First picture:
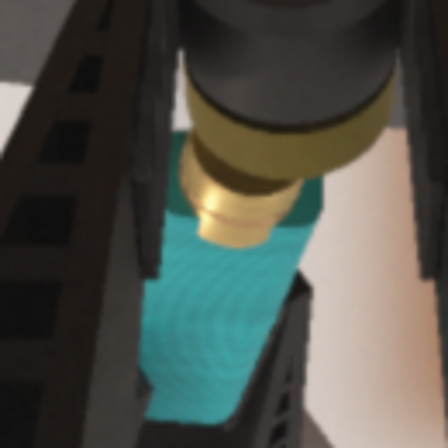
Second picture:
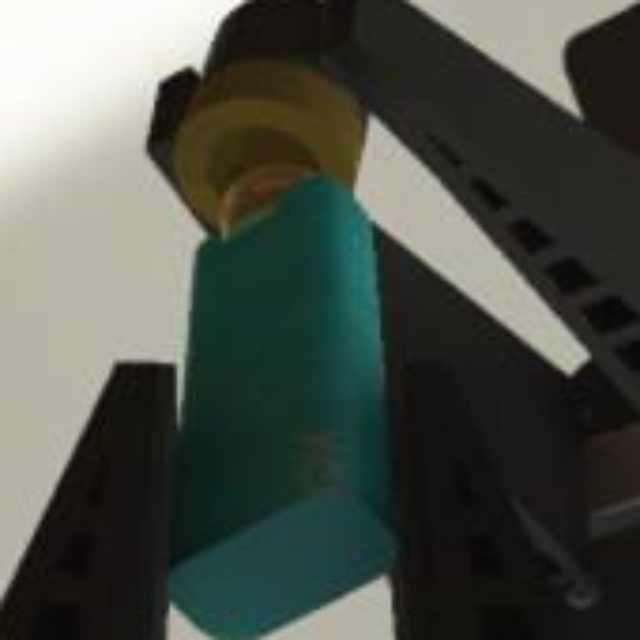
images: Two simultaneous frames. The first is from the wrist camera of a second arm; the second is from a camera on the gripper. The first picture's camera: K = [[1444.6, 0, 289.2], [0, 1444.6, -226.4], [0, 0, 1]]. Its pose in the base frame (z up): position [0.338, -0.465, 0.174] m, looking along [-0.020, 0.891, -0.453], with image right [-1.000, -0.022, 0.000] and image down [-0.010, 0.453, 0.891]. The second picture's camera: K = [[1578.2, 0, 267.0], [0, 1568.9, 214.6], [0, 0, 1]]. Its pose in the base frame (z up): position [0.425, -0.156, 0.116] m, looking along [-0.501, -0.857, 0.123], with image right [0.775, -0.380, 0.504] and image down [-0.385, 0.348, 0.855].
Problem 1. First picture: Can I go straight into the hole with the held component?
Not yet. Tilt the held component's tail end 13 degrees to the right, pivoting on its tip. Shift the held component 4 mm to the right and 1 mm further from the camera. Then slide it straight in.

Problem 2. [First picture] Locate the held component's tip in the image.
(250, 144)

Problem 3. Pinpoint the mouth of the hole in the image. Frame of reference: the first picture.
(289, 89)

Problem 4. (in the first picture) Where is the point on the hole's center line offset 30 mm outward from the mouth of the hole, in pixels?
(289, 244)

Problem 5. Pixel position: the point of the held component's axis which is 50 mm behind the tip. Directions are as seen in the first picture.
(171, 361)

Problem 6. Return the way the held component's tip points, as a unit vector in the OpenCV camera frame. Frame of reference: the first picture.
[0.22, -0.73, -0.65]

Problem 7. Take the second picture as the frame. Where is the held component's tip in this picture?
(281, 211)

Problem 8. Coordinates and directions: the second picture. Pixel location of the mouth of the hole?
(262, 173)

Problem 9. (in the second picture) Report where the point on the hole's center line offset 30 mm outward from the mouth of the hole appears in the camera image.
(209, 355)

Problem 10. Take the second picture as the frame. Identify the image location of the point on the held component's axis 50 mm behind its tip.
(281, 529)

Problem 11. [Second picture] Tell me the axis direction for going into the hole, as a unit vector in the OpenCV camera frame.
[0.18, -0.65, 0.74]

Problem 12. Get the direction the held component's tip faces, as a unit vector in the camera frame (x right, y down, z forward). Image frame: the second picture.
[0.01, -0.55, 0.84]

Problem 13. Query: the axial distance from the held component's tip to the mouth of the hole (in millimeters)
9 mm

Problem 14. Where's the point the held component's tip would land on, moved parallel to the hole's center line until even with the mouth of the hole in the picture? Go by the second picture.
(295, 163)

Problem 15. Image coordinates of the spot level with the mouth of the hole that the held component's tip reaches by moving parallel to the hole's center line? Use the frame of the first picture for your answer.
(248, 95)

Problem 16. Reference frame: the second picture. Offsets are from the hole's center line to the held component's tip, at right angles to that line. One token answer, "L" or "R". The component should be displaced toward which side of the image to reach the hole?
L

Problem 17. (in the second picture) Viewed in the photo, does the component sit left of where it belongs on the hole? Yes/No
No
